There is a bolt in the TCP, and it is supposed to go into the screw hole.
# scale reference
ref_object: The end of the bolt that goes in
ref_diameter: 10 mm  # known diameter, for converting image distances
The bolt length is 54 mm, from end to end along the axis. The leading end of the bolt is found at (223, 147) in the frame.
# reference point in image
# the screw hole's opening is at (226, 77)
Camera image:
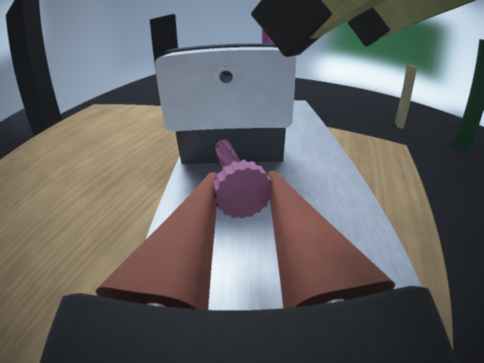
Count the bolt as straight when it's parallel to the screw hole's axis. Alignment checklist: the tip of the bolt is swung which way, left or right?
left

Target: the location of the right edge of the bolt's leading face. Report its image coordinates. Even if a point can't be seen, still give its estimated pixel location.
(230, 147)

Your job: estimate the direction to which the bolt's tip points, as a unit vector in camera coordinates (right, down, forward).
[-0.22, -0.47, 0.85]

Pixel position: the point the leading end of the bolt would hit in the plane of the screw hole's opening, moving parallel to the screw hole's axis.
(227, 113)

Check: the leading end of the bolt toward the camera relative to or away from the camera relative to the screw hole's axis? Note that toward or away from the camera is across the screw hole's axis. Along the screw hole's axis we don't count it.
away

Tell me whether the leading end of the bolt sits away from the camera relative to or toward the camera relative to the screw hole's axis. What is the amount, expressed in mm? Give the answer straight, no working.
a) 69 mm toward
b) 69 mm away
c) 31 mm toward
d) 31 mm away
d

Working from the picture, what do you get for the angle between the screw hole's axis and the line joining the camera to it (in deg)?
11 deg

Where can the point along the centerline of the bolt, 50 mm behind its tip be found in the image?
(242, 190)

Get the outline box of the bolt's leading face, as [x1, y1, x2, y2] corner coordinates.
[215, 139, 231, 154]

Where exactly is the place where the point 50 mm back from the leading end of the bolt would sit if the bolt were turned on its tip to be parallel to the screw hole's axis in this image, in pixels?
(216, 203)

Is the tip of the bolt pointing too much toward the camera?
No

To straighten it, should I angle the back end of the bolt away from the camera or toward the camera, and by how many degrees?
Away from the camera, 9 degrees

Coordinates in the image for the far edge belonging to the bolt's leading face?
(222, 154)
